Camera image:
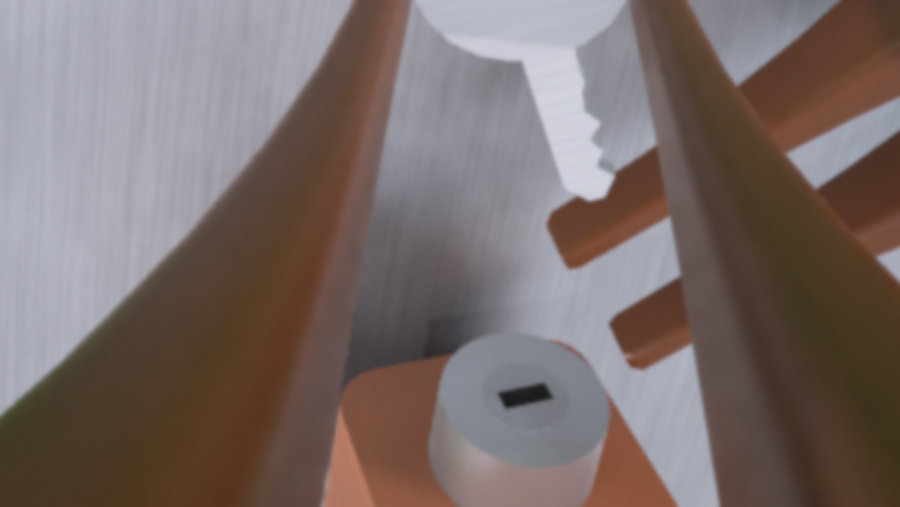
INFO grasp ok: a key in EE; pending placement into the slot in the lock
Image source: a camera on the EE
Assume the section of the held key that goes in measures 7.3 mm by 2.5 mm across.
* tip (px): (596, 192)
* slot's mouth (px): (525, 395)
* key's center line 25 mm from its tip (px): (547, 42)
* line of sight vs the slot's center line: 46°
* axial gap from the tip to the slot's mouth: 40.0 mm
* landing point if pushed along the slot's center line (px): (542, 417)
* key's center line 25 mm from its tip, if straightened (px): (634, 30)
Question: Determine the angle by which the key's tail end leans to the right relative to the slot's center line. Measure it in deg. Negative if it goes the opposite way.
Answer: -24
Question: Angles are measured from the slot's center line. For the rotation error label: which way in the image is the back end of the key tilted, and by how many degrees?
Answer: Left, 24°
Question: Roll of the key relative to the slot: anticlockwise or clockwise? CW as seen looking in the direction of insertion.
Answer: clockwise
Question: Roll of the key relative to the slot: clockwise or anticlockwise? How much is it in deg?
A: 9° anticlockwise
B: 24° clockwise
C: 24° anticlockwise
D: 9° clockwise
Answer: B
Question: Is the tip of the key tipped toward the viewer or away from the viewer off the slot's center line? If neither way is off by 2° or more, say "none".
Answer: away
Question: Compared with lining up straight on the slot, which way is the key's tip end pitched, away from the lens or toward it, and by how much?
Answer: Away from the lens, 10°
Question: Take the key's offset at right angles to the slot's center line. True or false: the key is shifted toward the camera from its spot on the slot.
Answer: True
